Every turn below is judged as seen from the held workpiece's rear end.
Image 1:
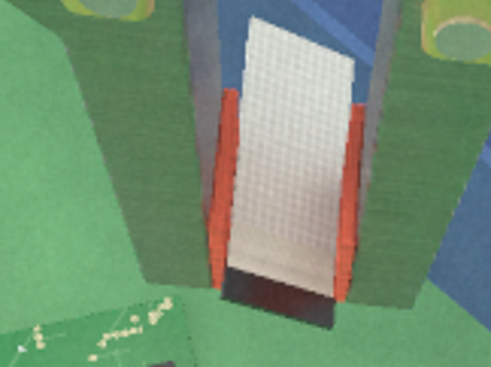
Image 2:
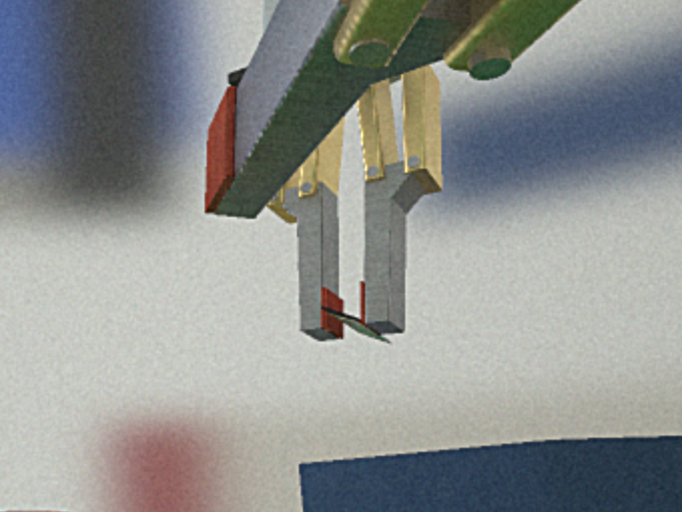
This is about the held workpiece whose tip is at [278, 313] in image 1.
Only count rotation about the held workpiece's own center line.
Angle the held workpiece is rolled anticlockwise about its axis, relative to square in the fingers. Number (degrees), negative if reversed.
25
